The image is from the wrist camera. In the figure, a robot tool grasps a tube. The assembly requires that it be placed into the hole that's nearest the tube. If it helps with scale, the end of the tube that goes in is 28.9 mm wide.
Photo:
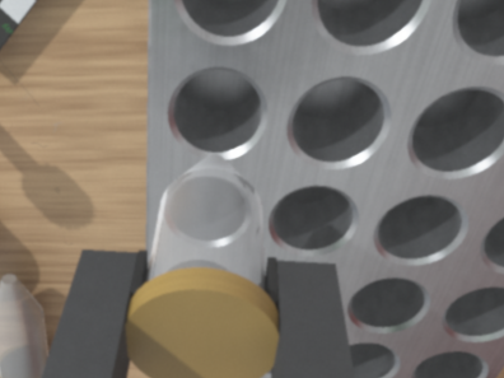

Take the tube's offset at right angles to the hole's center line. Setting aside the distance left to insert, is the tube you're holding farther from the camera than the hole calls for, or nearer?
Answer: Farther
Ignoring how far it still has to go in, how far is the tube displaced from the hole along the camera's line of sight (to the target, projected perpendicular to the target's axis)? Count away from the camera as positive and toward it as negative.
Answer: +6.1 mm
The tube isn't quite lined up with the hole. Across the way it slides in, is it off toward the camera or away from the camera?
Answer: away
